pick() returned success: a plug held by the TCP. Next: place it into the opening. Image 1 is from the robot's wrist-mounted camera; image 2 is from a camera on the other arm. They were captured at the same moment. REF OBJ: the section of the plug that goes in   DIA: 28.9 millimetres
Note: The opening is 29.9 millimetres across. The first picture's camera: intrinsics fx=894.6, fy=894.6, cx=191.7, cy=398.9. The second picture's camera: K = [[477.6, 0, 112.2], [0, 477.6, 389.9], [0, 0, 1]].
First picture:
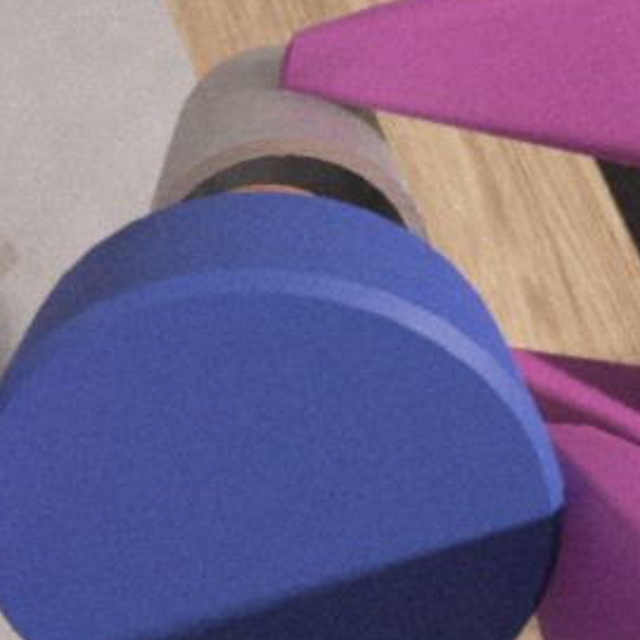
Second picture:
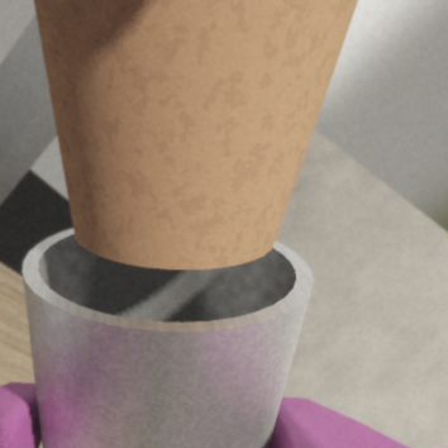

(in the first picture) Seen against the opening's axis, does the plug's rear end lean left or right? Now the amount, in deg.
Left, 1°
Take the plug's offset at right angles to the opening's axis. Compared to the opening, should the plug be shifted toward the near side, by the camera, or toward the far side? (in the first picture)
Toward the far side, 1.1 mm.
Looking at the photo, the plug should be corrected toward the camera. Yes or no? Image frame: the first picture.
No
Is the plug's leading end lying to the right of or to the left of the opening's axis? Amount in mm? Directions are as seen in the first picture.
Left, 1.9 mm
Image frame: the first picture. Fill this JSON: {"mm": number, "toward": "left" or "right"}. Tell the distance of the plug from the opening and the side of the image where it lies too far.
{"mm": 1.9, "toward": "left"}
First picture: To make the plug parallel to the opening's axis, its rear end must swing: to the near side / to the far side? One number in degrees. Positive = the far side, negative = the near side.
0
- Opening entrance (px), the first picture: [281, 287]
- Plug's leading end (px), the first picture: [264, 288]
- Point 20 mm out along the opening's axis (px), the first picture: [286, 375]
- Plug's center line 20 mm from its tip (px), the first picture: [261, 380]
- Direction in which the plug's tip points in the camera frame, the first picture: [0.09, -0.51, 0.85]
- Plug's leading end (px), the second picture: [172, 233]
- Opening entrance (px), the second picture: [164, 261]
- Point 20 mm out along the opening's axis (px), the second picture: [179, 55]
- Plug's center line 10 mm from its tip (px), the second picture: [180, 138]
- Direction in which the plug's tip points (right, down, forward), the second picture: [0.00, 0.81, 0.58]
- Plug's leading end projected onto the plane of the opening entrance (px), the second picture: [171, 255]
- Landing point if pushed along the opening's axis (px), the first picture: [264, 279]
